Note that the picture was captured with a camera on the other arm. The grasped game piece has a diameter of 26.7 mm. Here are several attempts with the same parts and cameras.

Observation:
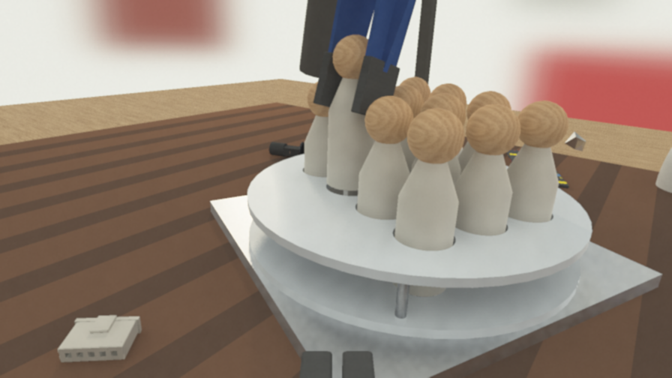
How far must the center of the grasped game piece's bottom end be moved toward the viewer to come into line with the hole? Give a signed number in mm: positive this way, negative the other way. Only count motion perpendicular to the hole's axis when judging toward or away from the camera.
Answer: -0.1
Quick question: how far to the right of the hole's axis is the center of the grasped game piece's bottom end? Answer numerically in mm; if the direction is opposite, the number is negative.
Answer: -0.8
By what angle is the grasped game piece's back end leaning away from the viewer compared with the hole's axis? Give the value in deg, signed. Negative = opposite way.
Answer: 0
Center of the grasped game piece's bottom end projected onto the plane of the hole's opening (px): (348, 187)
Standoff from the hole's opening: 2.5 mm

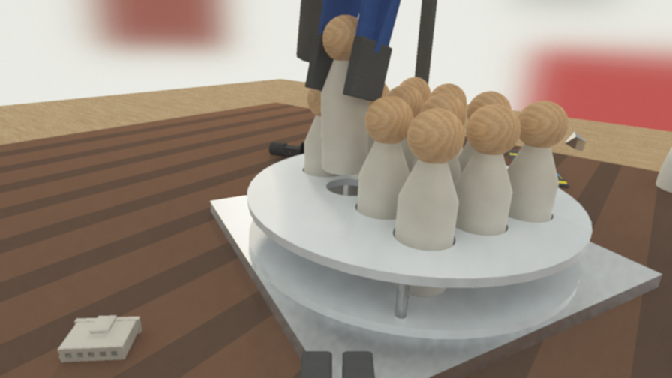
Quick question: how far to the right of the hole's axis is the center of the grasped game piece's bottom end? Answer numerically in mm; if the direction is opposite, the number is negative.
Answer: -3.8
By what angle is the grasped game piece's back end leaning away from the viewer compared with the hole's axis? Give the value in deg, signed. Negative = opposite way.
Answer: -2
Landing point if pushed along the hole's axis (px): (343, 186)
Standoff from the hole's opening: 12.2 mm

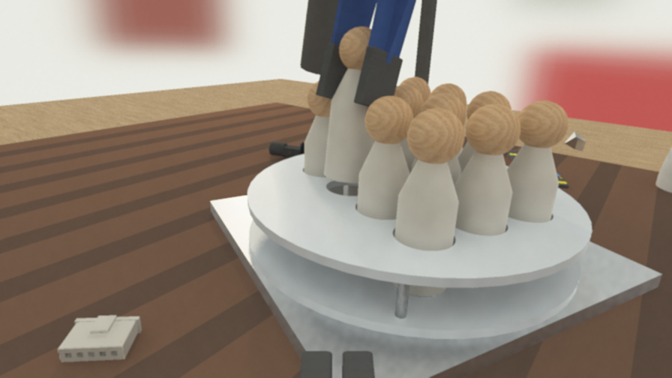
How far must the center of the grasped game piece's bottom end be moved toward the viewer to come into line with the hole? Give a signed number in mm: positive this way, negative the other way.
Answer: -2.0
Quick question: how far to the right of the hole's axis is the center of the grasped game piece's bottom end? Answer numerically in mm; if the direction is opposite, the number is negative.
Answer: -2.4
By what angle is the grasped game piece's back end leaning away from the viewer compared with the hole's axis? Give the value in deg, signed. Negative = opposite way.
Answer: 4
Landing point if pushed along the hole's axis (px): (346, 188)
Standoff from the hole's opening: 7.1 mm

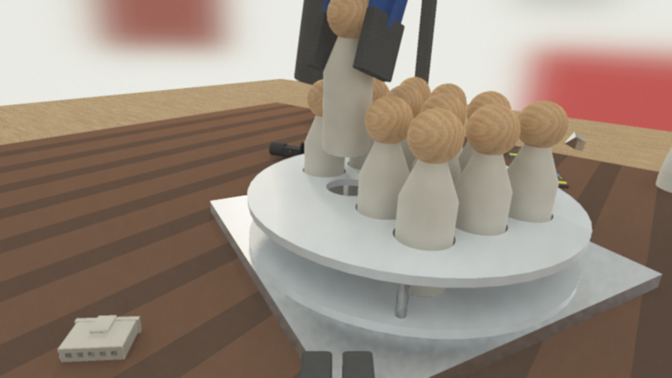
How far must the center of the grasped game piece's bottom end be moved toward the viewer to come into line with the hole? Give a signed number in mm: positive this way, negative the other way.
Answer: -2.4
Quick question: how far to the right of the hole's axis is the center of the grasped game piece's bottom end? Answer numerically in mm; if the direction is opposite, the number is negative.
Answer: -3.7
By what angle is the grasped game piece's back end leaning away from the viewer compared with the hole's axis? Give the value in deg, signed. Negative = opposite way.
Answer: -8
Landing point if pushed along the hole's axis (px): (343, 188)
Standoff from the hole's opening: 24.7 mm
